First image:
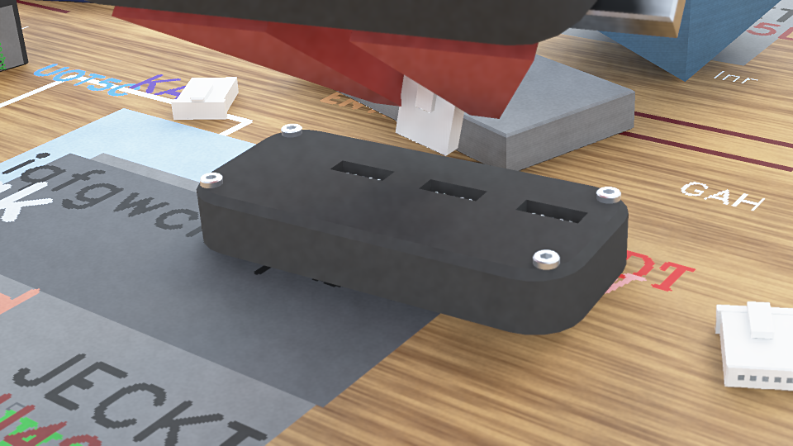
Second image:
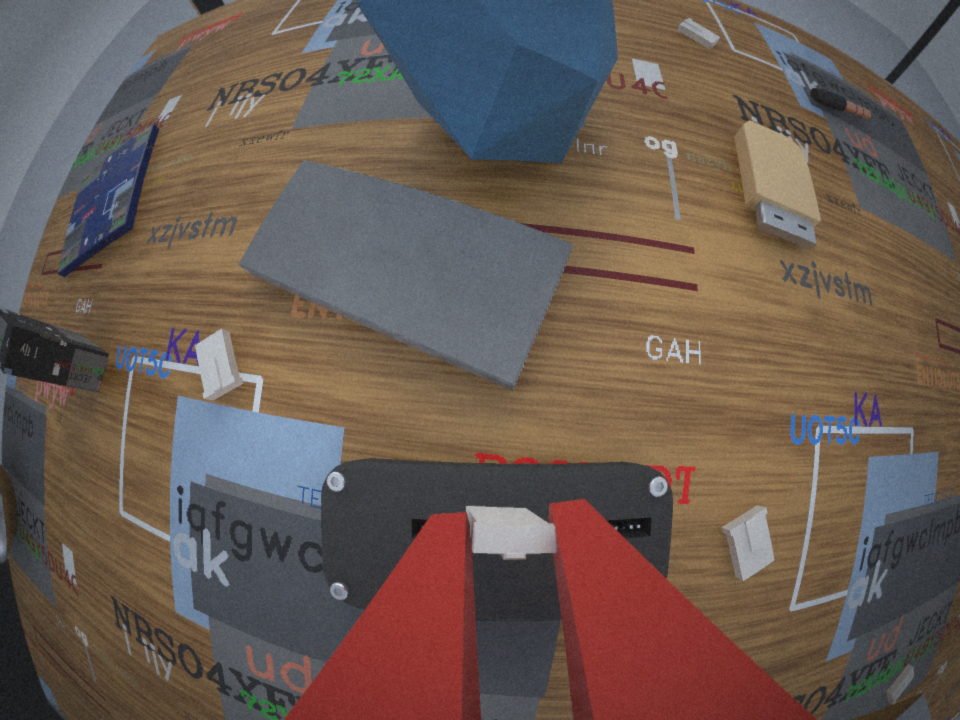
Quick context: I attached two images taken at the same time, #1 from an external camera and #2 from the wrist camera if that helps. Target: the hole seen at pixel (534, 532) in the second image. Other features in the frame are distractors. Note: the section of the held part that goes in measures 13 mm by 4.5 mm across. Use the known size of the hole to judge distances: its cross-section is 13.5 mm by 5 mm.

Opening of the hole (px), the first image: [452, 189]
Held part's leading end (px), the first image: [426, 141]
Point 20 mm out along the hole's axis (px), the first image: [449, 100]
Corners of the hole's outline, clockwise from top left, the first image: [418, 188], [430, 179], [487, 191], [476, 201]
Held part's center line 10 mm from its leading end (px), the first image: [433, 99]
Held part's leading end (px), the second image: [495, 516]
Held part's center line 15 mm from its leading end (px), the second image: [511, 533]
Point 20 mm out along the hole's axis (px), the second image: [543, 558]
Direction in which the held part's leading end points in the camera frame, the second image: [-0.15, 0.18, 0.97]
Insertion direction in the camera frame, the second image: [0.05, 0.18, 0.98]
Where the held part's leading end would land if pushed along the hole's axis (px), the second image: [495, 510]
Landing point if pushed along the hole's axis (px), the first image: [427, 171]

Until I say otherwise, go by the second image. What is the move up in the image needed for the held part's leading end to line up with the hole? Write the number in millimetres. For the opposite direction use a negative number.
-5.6

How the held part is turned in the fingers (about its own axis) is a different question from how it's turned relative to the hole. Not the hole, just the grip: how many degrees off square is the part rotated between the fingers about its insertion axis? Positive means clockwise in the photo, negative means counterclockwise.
10°

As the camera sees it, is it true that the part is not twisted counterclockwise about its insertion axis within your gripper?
Yes

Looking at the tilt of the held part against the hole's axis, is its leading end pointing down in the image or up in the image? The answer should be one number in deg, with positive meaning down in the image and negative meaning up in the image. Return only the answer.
0

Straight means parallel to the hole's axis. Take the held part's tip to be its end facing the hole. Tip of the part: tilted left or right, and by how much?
Left by 12°

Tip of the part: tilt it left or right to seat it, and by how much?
Right by 12°

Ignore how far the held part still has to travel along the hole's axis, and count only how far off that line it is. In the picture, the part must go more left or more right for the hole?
More right

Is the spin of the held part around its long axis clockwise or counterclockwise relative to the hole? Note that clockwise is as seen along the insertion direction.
Clockwise

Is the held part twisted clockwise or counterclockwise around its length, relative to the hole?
Clockwise

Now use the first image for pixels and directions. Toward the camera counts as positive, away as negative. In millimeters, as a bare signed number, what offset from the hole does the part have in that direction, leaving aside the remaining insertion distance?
-9.3

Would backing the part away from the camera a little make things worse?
Yes

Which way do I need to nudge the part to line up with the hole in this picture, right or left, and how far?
Right, 5.2 mm

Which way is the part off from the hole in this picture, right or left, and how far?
Left, 5.2 mm
